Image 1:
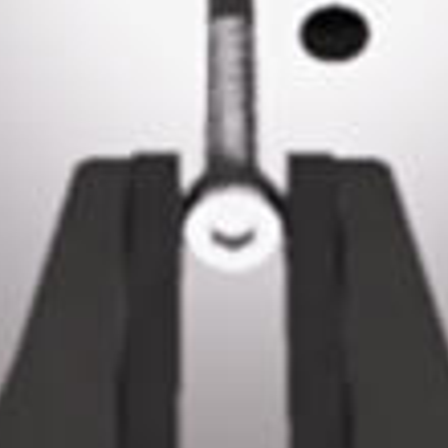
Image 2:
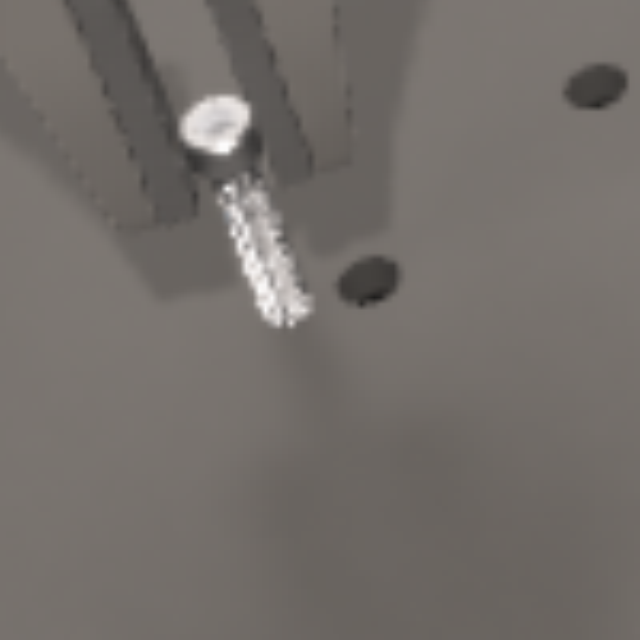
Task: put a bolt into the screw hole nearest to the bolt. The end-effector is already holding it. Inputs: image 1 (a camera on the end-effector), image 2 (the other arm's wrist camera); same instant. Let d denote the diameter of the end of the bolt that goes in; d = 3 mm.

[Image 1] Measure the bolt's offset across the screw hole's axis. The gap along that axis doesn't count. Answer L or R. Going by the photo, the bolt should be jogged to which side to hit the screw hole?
R
